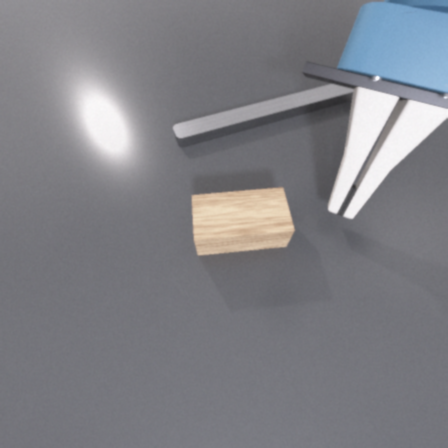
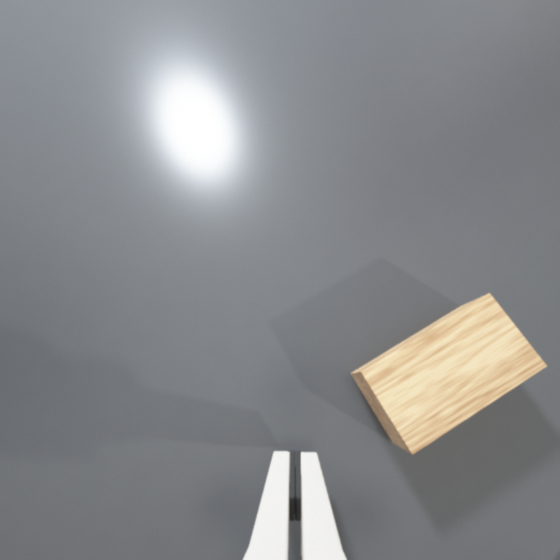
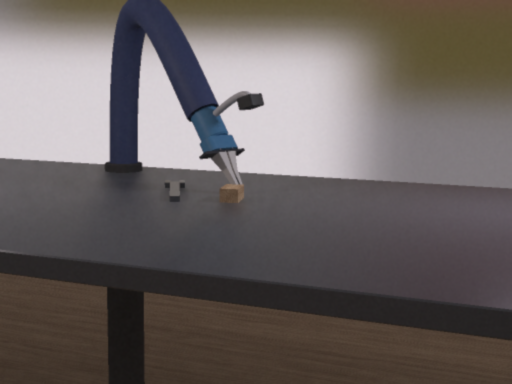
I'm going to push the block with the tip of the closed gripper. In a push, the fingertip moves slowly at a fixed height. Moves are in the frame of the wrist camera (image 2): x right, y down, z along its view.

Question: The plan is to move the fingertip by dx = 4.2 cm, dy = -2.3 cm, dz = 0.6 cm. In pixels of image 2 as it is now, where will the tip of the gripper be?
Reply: (397, 397)

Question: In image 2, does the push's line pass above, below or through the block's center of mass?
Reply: Through it

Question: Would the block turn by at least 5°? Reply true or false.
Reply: false

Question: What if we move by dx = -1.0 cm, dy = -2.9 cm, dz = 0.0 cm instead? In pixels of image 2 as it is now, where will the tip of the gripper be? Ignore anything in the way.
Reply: (270, 386)

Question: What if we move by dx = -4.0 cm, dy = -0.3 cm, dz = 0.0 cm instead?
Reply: (195, 454)
